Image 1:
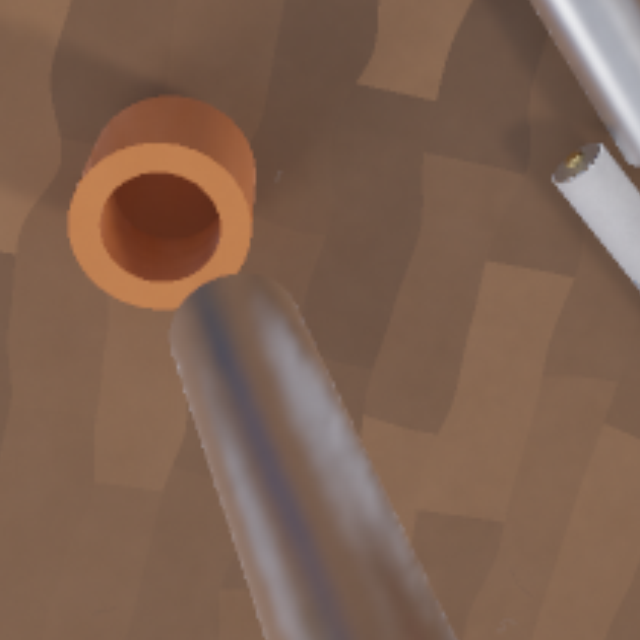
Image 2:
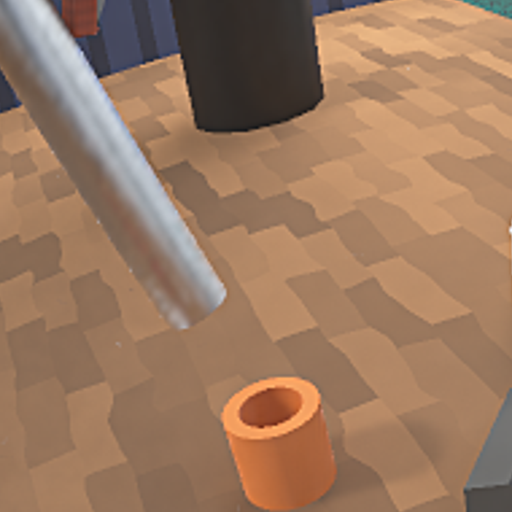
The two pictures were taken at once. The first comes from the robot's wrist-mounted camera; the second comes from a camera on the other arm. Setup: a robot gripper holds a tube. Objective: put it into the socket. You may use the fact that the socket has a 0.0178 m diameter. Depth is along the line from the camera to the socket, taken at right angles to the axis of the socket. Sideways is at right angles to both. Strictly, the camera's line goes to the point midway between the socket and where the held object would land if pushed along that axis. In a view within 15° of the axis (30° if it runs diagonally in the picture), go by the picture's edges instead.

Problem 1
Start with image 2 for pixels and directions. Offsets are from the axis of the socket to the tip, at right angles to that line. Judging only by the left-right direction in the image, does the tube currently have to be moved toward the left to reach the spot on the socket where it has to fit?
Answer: No

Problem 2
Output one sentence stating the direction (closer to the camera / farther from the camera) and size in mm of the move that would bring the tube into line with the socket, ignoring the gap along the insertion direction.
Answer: Move it 5.0 mm farther from the camera.

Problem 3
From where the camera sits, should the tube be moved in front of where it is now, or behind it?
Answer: behind

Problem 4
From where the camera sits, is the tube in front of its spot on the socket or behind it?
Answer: in front

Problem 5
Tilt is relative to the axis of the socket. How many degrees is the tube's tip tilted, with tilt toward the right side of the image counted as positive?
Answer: 16°
